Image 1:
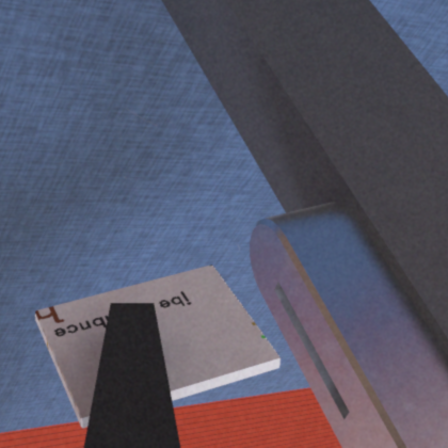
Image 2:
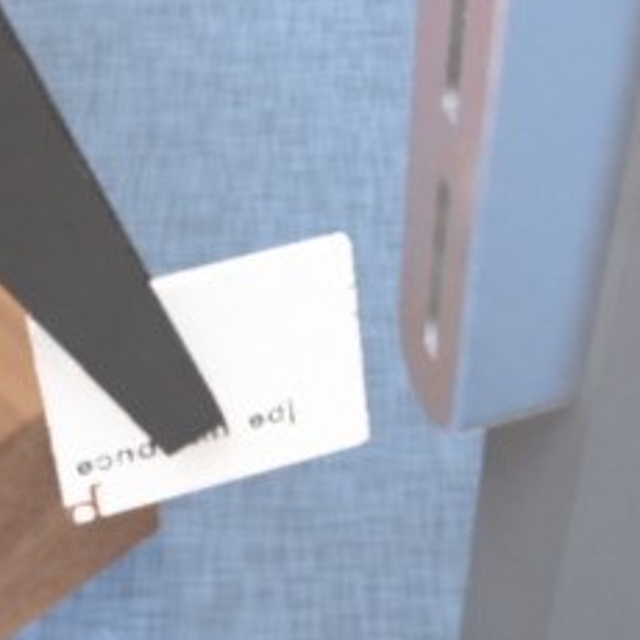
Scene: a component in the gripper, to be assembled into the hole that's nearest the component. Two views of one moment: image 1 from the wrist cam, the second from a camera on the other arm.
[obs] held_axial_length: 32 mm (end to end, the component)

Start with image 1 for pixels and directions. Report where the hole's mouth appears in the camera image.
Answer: (309,347)
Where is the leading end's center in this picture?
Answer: (244,312)
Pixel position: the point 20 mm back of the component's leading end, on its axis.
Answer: (130,345)
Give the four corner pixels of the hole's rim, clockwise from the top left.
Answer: (278,281), (349,411), (344,419), (274,290)
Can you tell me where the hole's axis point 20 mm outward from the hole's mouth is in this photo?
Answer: (196,380)
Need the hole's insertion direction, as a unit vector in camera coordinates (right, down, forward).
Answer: [0.93, -0.20, 0.29]
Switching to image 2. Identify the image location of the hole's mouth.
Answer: (436,270)
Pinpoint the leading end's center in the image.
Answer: (356,339)
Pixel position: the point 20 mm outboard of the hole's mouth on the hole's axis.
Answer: (244,319)
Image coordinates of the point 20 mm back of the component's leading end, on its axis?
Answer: (167,389)
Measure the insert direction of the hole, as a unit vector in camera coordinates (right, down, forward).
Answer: [0.95, -0.23, 0.23]
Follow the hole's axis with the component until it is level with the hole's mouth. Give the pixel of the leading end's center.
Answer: (428,320)
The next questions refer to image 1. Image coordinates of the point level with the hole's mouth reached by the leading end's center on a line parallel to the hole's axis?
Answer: (287,301)
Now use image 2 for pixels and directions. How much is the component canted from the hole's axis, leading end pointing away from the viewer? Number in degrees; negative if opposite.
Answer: 1
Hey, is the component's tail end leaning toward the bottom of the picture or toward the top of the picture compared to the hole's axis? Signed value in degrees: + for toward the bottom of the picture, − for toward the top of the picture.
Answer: 0
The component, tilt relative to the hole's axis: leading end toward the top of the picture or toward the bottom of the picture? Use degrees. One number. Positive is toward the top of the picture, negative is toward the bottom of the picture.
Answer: 0
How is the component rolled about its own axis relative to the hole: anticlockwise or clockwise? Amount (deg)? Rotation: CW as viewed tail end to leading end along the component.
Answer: 17° anticlockwise
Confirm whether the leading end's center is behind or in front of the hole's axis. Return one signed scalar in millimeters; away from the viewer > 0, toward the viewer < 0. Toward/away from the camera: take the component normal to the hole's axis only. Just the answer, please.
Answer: 7.1
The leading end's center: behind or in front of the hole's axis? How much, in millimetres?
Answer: 7.1 mm behind
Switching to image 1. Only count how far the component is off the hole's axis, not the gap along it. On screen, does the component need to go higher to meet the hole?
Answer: No
